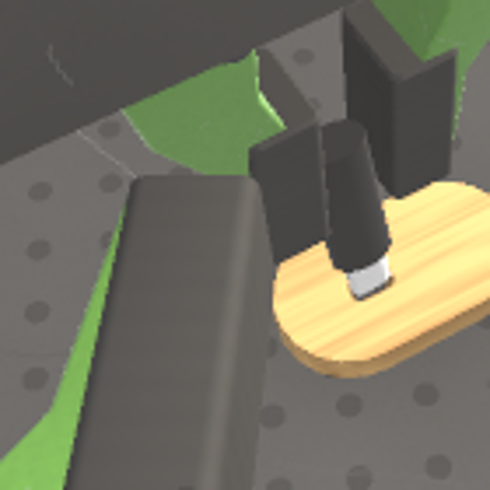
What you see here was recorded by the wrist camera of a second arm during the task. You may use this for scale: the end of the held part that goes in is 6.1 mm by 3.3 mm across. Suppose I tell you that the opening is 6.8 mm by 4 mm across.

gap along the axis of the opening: 0.5 mm
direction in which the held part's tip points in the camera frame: [0.12, 0.65, 0.75]
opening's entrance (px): (369, 282)
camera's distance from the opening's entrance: 18.3 cm
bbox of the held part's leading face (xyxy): [349, 265, 390, 295]
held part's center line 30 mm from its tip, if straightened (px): (363, 159)
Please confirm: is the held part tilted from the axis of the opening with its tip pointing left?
no
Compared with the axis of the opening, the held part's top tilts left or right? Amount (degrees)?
left, 8 deg
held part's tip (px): (369, 280)
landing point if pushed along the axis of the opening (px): (369, 282)
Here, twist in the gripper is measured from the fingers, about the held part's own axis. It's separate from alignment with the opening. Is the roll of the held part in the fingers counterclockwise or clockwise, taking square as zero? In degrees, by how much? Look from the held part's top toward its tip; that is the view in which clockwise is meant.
0 deg
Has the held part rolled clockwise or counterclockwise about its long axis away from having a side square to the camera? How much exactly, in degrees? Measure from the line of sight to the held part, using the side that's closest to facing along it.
counterclockwise, 18 deg
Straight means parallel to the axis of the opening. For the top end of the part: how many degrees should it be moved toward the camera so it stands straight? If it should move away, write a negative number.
+6°
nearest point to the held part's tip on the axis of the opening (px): (369, 280)
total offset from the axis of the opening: 0.0 mm
